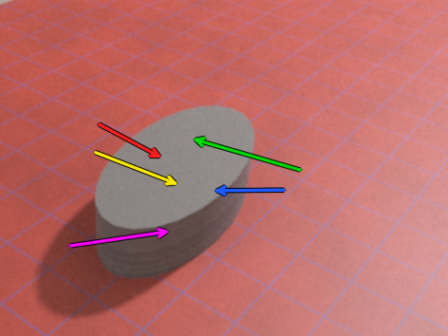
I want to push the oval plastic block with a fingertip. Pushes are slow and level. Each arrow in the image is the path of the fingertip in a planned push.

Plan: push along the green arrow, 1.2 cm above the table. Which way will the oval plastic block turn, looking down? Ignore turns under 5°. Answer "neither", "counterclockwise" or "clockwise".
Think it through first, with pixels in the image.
The push goes from (299, 169) to (195, 139).
In the image, it goes mostly left.
The center of mass is at (179, 183). Projected to the push's height, it's at (178, 191).
The push's line passes above the center of mass.
Pushing left, above the center of mass, turns it counterclockwise.
Answer: counterclockwise
